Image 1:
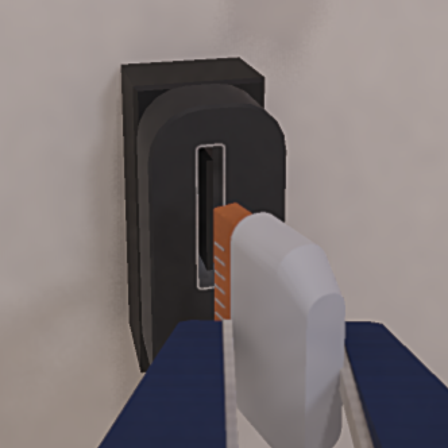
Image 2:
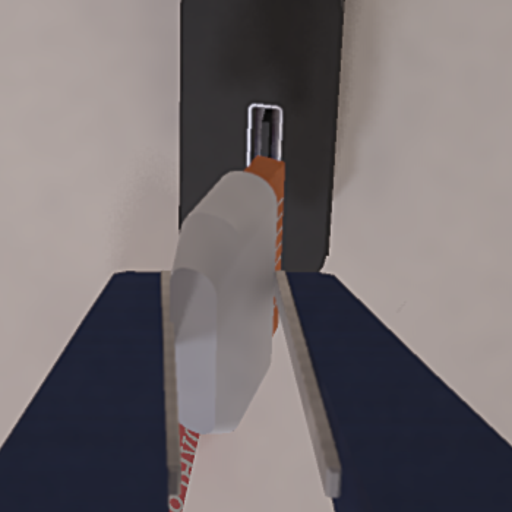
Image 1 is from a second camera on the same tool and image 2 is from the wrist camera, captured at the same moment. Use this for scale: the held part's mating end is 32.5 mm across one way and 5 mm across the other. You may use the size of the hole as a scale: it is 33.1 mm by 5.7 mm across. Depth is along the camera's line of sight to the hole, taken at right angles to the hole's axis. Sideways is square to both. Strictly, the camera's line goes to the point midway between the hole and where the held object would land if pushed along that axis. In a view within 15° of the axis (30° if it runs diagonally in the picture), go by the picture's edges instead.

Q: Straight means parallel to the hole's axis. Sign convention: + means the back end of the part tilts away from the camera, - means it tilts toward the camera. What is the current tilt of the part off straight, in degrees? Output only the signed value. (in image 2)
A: +3

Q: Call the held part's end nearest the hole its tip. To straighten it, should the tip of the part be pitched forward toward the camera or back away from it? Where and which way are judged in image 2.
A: The tip should be pitched back away from the camera.

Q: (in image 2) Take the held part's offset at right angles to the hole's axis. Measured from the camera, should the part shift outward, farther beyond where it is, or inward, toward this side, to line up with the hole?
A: Outward

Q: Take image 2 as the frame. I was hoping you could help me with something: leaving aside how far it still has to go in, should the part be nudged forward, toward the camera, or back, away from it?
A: back

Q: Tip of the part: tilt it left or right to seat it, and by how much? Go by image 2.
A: Left by 15°

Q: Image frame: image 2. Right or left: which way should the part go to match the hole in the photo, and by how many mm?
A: Left, 3 mm

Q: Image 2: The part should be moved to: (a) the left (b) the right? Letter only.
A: a
